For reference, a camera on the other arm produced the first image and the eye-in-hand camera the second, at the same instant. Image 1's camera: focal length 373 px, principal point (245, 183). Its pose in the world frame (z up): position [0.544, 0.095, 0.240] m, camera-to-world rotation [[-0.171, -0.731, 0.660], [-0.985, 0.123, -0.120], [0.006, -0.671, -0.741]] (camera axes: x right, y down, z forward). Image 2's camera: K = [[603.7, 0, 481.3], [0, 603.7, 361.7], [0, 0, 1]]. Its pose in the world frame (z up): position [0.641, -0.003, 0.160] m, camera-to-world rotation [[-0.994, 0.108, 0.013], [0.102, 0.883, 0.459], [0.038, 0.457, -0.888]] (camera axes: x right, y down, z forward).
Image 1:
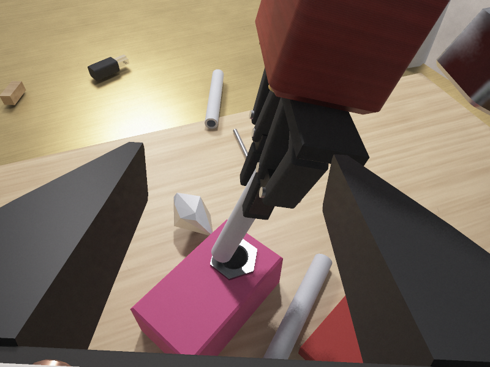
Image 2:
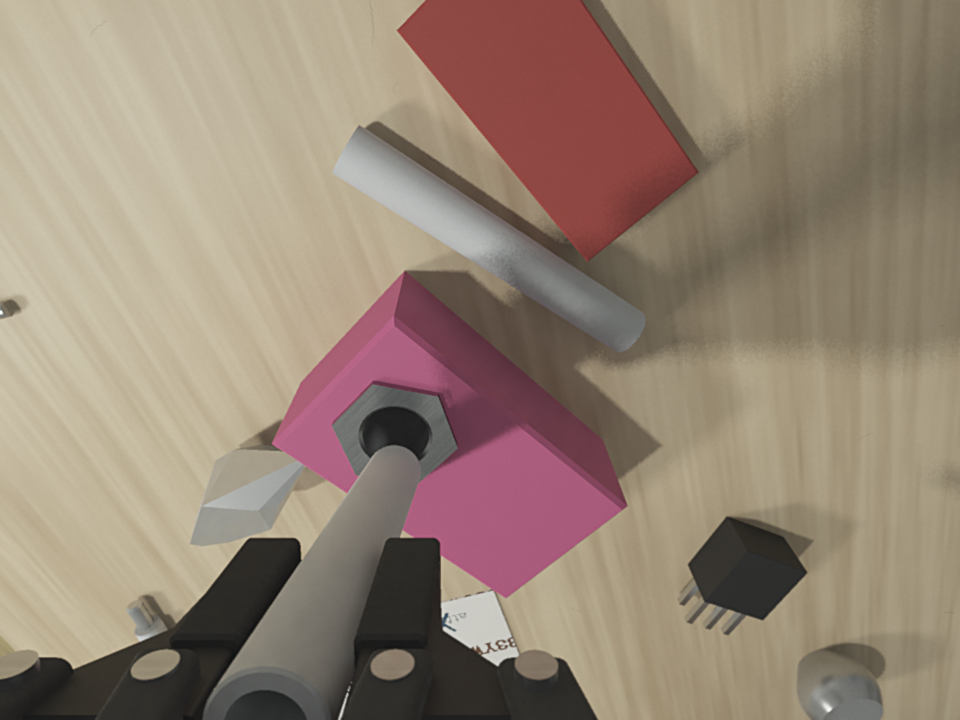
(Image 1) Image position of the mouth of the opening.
(234, 256)
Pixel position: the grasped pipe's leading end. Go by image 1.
(221, 253)
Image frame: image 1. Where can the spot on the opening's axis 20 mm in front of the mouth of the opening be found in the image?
(233, 238)
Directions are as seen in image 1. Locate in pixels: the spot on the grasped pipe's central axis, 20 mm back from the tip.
(232, 234)
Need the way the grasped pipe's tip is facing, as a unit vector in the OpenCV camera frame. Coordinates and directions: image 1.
[-0.36, 0.67, 0.65]
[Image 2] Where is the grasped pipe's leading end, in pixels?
(394, 471)
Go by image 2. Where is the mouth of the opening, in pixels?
(395, 437)
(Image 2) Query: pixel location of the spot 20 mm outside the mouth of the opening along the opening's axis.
(387, 489)
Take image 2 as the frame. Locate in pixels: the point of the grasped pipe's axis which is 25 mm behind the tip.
(376, 506)
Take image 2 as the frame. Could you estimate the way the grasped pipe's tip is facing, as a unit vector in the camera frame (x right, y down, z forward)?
[0.00, -0.11, 0.99]
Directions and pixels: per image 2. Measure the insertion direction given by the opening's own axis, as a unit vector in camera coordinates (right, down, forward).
[-0.04, -0.46, 0.89]
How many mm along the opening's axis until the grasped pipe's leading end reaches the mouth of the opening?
4 mm
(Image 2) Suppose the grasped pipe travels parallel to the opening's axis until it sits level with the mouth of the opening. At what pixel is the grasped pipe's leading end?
(395, 462)
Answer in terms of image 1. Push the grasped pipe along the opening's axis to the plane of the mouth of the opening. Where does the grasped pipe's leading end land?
(221, 256)
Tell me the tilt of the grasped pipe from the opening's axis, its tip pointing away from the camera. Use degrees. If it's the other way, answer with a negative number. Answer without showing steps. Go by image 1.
-2.0
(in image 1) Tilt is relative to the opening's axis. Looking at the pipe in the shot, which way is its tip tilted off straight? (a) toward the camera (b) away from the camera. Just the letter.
a
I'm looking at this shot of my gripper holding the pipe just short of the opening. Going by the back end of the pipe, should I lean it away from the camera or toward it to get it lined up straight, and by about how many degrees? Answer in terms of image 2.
Away from the camera, 20.2°
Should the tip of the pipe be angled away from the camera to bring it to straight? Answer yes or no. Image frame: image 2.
no
